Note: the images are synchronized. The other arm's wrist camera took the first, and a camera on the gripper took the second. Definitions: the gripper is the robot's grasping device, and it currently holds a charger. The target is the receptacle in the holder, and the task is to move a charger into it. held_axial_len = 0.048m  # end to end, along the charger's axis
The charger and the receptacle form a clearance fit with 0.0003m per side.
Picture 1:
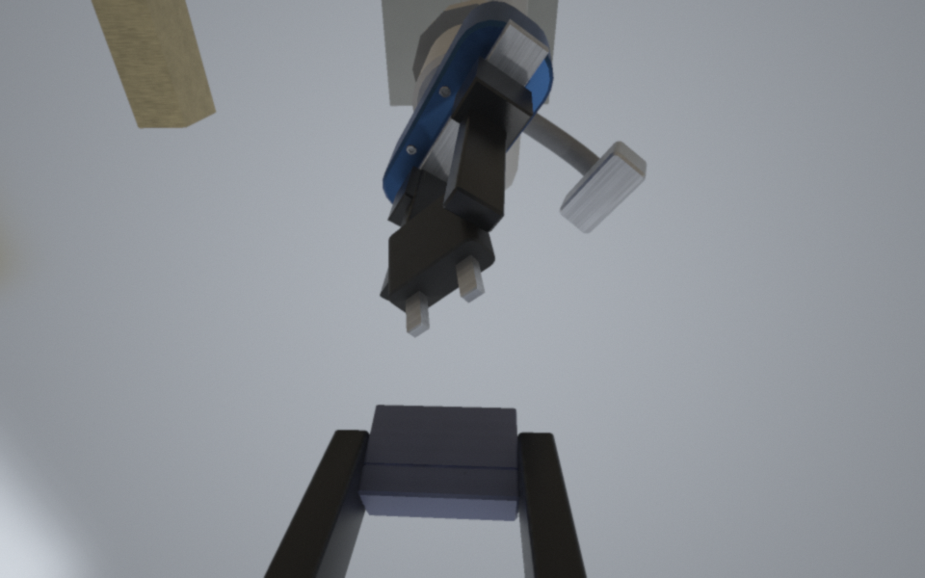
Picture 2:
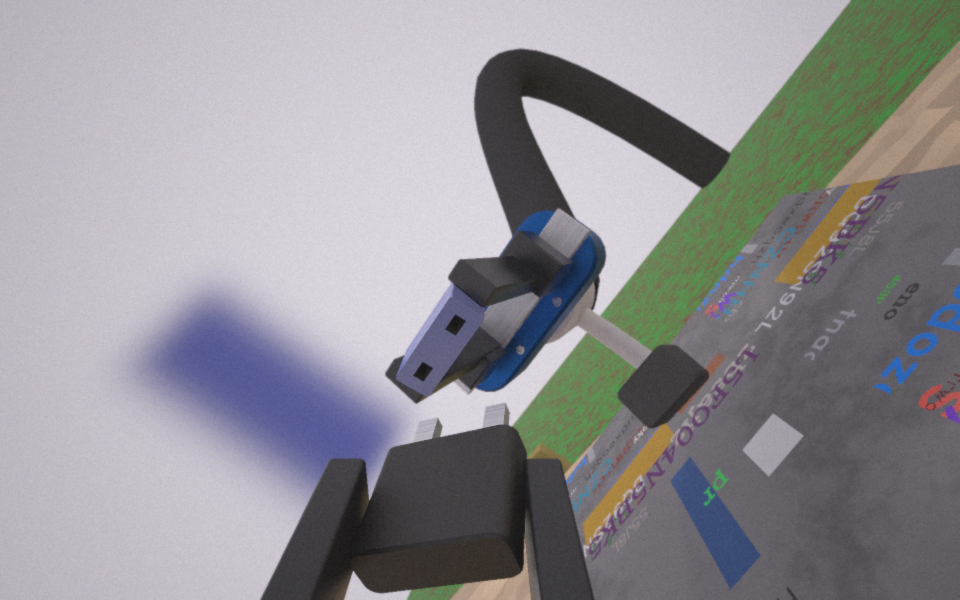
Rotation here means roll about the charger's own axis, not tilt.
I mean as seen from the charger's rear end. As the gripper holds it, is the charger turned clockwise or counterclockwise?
Counterclockwise
